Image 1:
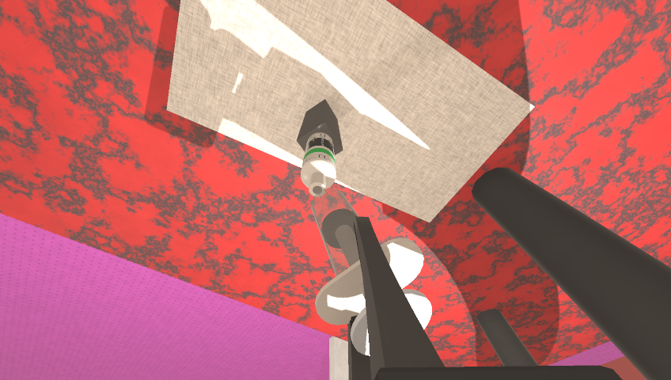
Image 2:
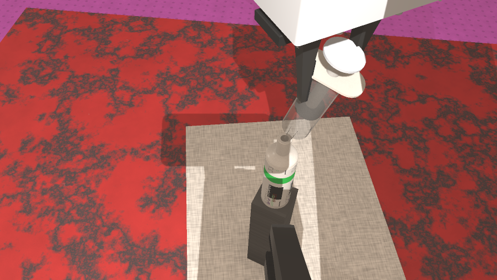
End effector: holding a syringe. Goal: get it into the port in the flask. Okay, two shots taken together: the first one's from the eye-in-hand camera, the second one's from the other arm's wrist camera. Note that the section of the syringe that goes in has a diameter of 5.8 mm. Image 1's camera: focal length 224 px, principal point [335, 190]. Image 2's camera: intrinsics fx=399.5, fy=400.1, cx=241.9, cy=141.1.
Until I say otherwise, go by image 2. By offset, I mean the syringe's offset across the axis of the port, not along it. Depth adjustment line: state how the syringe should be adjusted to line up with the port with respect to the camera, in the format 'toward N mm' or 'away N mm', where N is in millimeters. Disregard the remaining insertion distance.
away 2 mm
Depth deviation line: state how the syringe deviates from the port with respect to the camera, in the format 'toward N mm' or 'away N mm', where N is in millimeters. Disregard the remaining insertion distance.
toward 2 mm
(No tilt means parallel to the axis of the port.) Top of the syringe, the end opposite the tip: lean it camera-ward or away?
Away
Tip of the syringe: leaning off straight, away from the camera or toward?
Away
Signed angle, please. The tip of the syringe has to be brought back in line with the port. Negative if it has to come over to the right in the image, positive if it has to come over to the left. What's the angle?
-14°
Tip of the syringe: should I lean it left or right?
Right.
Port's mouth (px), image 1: [317, 190]
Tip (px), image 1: [322, 192]
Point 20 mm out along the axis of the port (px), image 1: [316, 208]
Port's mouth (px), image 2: [284, 138]
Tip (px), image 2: [287, 138]
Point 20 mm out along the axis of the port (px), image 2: [287, 120]
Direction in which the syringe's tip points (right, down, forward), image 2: [-0.24, 0.49, 0.84]
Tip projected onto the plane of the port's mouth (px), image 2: [287, 141]
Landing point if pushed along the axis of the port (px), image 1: [322, 190]
